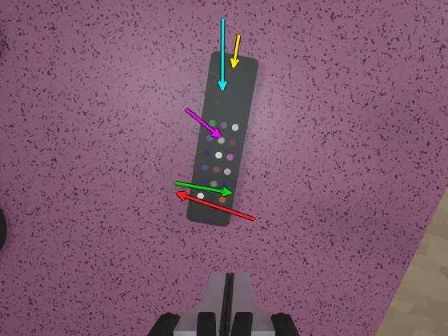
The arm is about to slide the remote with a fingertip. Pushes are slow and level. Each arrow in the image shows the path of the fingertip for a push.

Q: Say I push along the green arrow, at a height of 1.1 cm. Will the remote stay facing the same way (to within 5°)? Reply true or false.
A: false
